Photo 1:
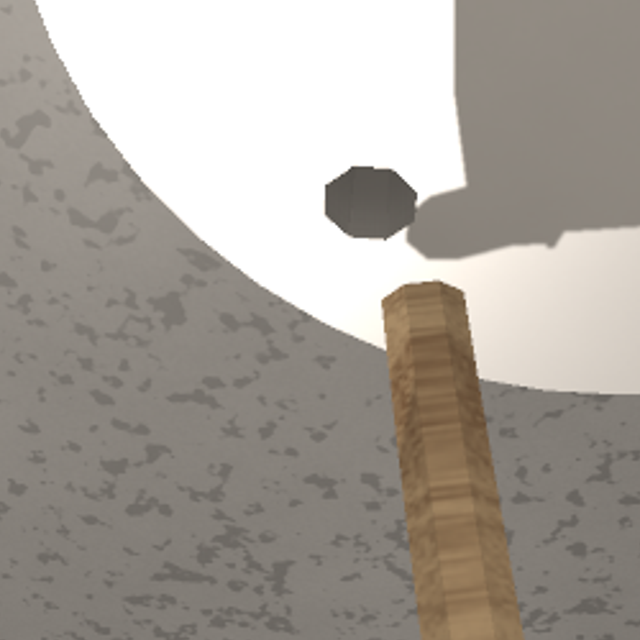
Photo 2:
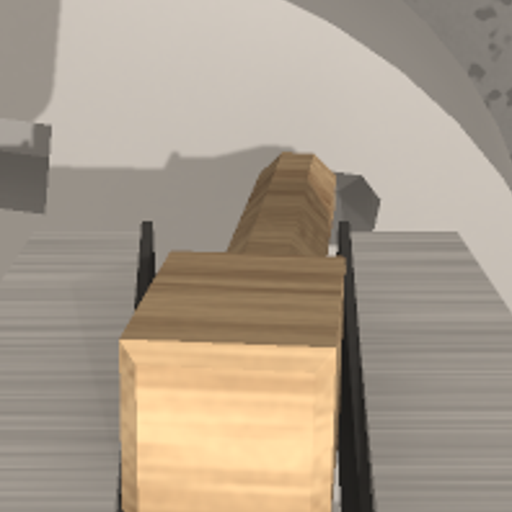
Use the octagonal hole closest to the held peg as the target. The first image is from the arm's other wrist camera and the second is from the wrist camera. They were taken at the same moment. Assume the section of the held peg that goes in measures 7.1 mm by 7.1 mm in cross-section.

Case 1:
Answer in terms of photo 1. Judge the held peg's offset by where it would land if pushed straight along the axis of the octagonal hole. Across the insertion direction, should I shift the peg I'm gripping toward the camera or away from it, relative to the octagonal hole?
I should shift it toward the camera.
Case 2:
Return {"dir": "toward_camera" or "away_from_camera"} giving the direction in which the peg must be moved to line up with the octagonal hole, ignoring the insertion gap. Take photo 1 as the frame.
{"dir": "toward_camera"}
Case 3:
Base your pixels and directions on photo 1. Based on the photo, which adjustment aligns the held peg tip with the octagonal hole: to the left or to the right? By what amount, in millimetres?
left, 4.9 mm
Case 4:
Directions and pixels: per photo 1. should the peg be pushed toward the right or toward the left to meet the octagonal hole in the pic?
toward the left
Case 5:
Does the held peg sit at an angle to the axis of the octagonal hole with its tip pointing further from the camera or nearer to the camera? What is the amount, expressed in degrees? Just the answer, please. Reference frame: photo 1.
nearer, 14 degrees
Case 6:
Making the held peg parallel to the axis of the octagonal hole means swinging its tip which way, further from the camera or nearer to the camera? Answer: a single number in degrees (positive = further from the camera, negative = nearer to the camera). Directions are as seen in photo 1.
14
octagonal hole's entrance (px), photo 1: [370, 203]
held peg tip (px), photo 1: [423, 305]
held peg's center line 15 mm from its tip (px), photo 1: [444, 454]
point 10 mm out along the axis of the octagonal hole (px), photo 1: [365, 273]
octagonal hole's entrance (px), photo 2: [337, 209]
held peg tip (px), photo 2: [297, 190]
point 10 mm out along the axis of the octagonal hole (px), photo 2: [342, 258]
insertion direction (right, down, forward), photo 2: [0.00, -0.56, 0.83]
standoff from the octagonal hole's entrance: 7.5 mm
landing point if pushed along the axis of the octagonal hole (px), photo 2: [295, 155]
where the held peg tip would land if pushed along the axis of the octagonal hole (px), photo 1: [423, 252]
